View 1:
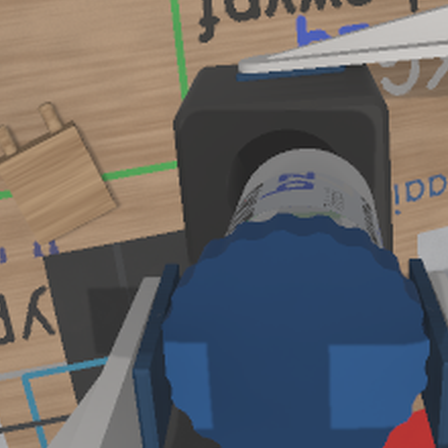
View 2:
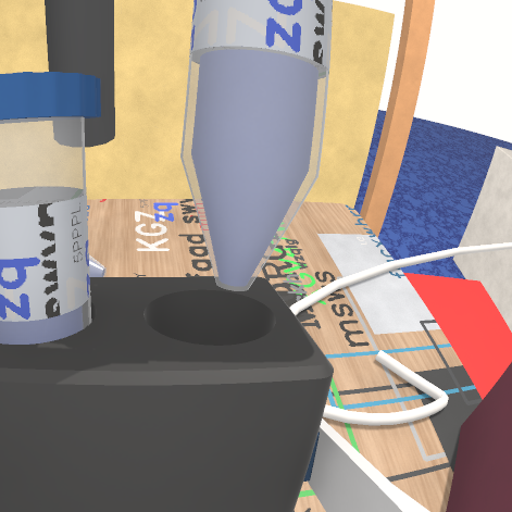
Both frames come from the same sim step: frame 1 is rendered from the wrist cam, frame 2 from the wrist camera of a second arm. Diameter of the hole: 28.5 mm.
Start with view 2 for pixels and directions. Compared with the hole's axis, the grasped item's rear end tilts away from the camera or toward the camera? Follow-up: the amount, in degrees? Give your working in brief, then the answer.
If it were straight, the grasped item would be seen about 70° from end-on
It's seen about 73° from end-on
Its rear end leans 73 - 70 = 3° away from the camera, so its tip points toward the camera
Answer: Away, 3 degrees
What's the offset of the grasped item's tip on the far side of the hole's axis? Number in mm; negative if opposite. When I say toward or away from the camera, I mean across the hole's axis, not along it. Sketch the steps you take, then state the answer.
View 2: tip at x=232, y=285, hole at x=210, y=313
View 1: tip at x=309, y=185, hole at x=287, y=188
Let g be the gap along the axis, d the offset away from view 2's camera, and s the offset to the right in view 2
s ≈ 4.3 mm
In view 2 it looks 5.8 mm out along the axis: 0.91 g + 0.41 d - 0.01 s = 5.8
In view 1 it looks 4.9 mm across the axis (right is positive): -0.99 d + 0.14 s = 4.9
Solving: g = 8.4 mm, d = -4.3 mm
Answer: -4.3
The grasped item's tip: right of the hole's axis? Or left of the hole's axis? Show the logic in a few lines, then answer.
Tip at x=232, y=285, hole at x=210, y=313
Gap along the axis ≈ 8.3 mm
Pushed straight in, it lands at x=229, y=324
Its miss has a component of 20.2 px right
Scale that way ≈ 4.75 px/mm
Offset = 20.2 / 4.75 = 4.3 mm
Answer: Right
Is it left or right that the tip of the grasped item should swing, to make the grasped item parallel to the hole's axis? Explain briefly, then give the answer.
Tip at x=232, y=285
50 mm back along its center line: x=261, y=30
If it were straight, that would be at x=238, y=24
The difference has a component of 23.8 px right
At about 5.39 px/mm, that's 23.8 / 5.39 = 4.4 mm
Its rear end leans asin(4.4 / 50) = 5° that way, so its tip points left
Answer: Right
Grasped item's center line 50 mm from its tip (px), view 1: x=303, y=259
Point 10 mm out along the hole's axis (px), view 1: x=287, y=203
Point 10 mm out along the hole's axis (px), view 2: x=212, y=269
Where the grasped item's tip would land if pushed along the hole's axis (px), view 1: x=308, y=173
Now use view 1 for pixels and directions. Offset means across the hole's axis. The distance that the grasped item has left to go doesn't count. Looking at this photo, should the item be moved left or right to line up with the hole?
It should be moved left.
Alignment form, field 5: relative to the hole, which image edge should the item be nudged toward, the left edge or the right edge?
Left edge
